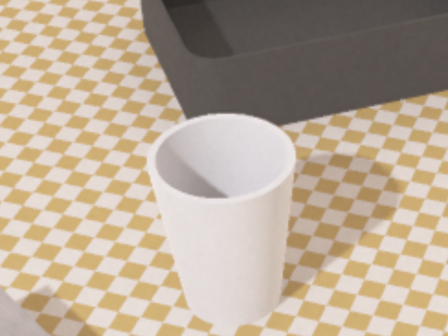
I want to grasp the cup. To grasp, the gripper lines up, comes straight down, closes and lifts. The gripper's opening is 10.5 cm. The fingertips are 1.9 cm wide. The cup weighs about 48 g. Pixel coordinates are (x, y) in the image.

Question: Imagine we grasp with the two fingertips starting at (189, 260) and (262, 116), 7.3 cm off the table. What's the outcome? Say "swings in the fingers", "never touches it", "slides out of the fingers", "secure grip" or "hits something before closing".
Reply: secure grip
